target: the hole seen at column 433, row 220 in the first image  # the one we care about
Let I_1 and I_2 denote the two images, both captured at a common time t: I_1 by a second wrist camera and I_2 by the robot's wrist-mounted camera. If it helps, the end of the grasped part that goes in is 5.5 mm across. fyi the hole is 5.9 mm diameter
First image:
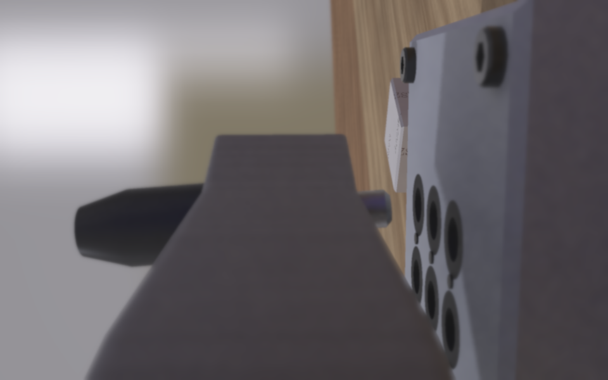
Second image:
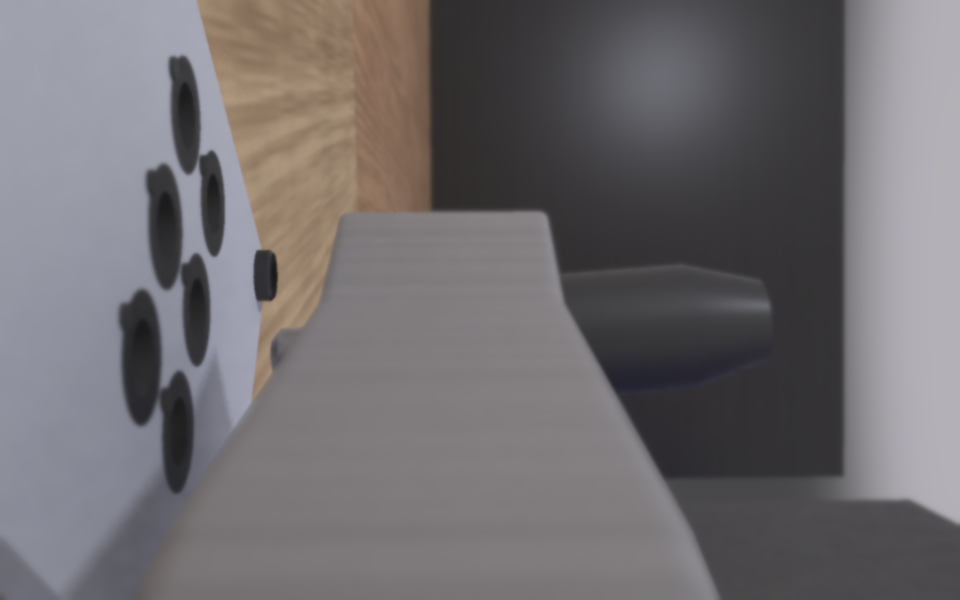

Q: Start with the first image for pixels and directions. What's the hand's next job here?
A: Swing the grasped part's back end 4° toward the top of the picture and 3° to the near side, pivoting on its leading end. Shift the grasped part 1.9 mm toward the bottom of the picture and 4.2 mm to the far side. Then slide it straight in.
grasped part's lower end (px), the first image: (390, 208)
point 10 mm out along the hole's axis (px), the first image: (367, 220)
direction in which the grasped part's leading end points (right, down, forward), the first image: [1.00, -0.08, -0.03]
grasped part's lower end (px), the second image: (275, 358)
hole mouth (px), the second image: (197, 309)
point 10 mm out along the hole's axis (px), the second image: (305, 309)
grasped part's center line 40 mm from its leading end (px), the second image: (709, 324)
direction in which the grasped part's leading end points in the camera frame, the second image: [-1.00, 0.08, 0.02]
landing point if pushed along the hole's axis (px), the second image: (197, 359)
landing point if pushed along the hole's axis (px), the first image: (439, 207)
